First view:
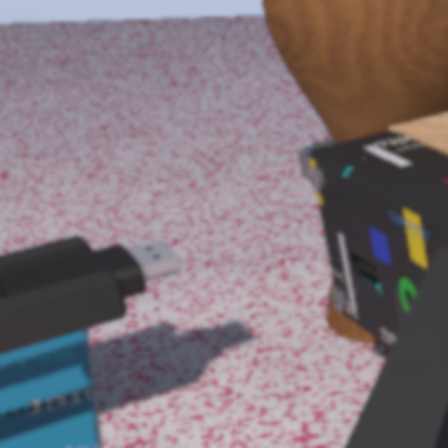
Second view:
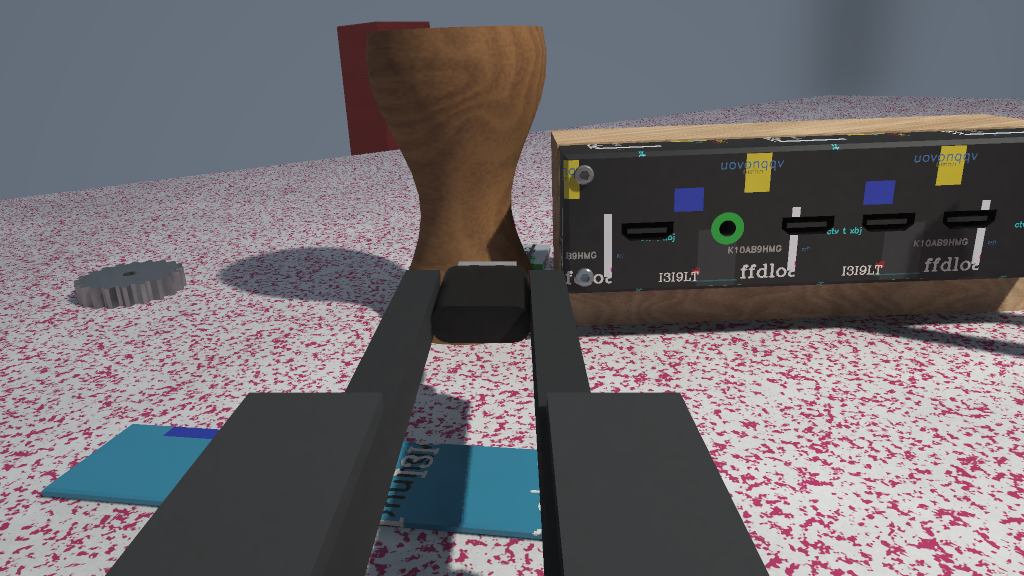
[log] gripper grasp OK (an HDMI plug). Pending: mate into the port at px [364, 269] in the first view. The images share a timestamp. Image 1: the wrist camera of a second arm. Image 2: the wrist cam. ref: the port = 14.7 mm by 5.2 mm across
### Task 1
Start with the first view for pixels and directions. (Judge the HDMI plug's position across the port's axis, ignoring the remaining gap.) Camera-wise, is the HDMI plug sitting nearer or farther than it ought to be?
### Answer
farther
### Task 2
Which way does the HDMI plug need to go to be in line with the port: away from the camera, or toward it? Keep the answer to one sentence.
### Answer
It needs to go toward the camera.
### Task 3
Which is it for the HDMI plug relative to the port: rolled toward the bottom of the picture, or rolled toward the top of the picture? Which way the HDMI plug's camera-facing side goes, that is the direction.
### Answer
down
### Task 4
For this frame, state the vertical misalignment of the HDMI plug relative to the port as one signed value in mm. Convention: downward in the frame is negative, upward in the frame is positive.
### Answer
+14.8 mm
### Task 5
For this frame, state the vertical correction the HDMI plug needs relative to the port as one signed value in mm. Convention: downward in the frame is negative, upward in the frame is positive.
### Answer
-14.8 mm
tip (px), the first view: (173, 256)
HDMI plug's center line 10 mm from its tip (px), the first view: (129, 268)
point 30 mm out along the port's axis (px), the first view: (229, 310)
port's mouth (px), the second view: (647, 231)
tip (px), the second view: (487, 269)
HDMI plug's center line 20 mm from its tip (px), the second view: (484, 296)
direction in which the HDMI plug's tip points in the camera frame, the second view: [0.00, -0.32, 0.95]
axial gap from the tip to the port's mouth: 29.2 mm
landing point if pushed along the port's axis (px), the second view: (491, 239)
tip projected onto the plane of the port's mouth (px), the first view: (291, 223)
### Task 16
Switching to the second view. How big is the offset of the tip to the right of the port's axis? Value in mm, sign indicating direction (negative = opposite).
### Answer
-44.2
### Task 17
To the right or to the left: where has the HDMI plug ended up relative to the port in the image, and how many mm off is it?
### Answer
To the left, 44.2 mm
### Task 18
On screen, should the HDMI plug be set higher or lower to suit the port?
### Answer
higher
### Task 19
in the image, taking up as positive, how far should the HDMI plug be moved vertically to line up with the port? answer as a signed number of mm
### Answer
+2.4 mm
